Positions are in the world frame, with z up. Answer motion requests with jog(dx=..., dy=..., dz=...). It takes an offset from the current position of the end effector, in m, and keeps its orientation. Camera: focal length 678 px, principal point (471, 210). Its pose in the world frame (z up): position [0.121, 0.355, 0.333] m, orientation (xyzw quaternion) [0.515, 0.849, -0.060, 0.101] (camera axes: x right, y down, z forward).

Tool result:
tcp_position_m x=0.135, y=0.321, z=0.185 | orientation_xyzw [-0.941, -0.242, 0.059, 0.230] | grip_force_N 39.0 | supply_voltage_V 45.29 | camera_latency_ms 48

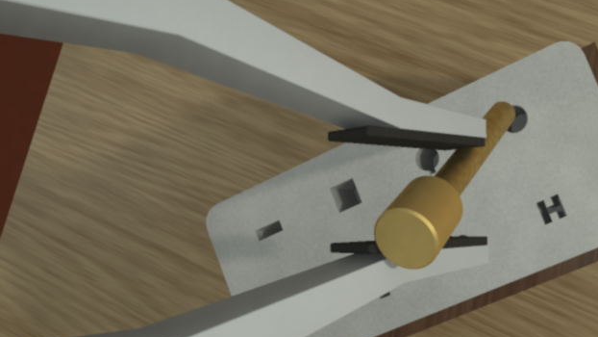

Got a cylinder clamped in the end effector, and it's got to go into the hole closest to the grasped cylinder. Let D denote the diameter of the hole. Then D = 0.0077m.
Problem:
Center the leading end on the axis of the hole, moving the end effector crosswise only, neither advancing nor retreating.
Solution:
jog(dx=0.000, dy=0.001, dz=0.000)
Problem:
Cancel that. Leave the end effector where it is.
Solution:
jog(dx=0.000, dy=0.000, dz=0.000)
